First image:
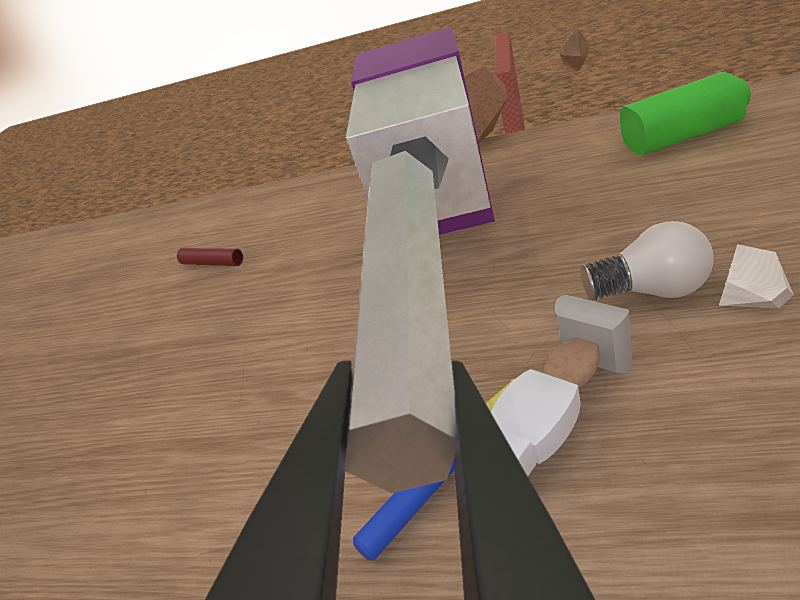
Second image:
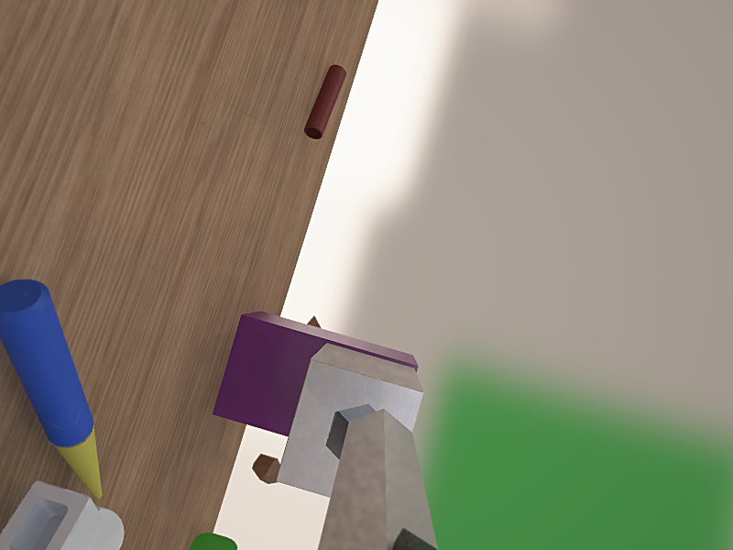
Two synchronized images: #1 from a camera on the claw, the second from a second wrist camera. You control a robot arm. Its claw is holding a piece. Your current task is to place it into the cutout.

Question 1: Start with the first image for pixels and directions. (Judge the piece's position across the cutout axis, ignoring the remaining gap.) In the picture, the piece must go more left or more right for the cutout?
More right
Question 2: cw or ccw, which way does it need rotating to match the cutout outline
cw
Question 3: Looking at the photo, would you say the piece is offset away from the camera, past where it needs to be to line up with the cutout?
No
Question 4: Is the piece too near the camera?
Yes
